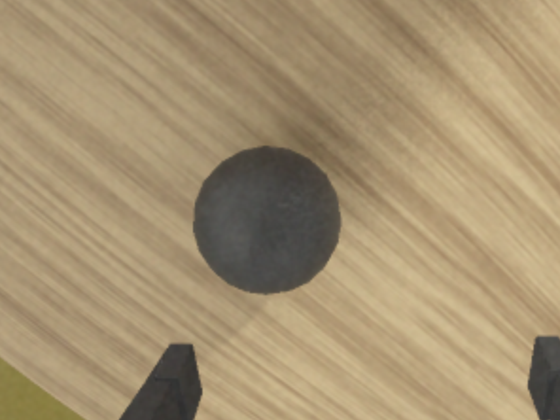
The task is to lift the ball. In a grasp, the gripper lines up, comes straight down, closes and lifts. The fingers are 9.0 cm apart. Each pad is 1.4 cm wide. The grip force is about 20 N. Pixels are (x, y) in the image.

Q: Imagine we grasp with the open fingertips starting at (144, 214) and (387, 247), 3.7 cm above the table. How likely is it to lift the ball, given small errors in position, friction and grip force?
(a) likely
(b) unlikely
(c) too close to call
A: c
